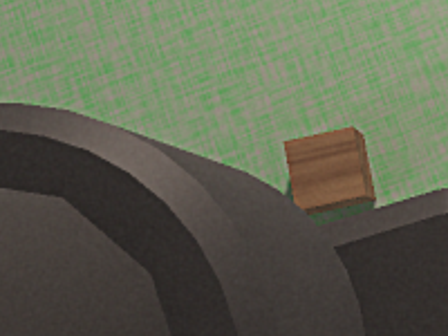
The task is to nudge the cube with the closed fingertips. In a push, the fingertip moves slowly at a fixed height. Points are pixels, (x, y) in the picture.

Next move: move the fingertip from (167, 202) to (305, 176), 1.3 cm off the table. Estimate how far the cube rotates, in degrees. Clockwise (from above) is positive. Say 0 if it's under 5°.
0
